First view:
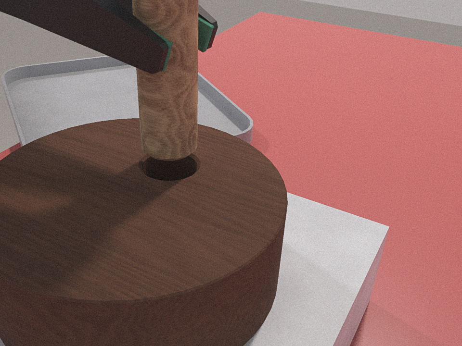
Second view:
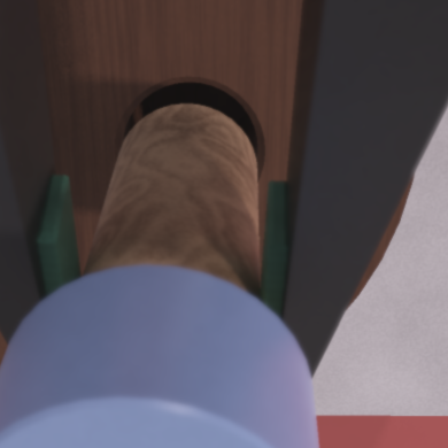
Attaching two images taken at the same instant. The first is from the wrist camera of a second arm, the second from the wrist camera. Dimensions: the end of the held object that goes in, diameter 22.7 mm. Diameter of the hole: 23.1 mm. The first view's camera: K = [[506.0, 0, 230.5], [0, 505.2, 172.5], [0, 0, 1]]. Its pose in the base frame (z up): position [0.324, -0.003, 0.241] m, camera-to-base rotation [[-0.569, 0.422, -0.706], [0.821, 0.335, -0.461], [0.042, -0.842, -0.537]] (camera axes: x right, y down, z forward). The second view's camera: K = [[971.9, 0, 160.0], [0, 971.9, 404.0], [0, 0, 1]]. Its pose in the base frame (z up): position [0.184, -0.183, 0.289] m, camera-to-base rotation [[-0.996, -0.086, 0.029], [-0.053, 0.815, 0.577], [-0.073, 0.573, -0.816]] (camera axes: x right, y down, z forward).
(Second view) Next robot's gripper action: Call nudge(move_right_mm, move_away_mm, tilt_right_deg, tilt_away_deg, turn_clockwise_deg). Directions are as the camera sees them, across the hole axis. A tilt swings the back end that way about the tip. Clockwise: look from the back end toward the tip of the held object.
nudge(0.0, 0.0, 0, 0, 0)
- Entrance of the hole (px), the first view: (169, 163)
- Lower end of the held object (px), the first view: (169, 149)
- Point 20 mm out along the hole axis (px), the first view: (168, 120)
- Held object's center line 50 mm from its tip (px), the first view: (166, 27)
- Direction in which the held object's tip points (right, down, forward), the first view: [-0.04, 0.84, 0.54]
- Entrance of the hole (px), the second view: (189, 152)
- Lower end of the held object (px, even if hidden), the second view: (187, 169)
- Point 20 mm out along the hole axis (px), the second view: (183, 200)
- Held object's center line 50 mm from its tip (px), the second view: (166, 323)
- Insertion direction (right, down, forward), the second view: [0.07, -0.57, 0.82]
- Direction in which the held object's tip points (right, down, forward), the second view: [0.07, -0.57, 0.82]
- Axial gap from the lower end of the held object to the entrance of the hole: 7.1 mm
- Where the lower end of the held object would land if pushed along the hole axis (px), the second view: (189, 153)
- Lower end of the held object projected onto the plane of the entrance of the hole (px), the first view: (169, 163)

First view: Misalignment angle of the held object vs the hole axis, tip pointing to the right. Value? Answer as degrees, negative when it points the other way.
0
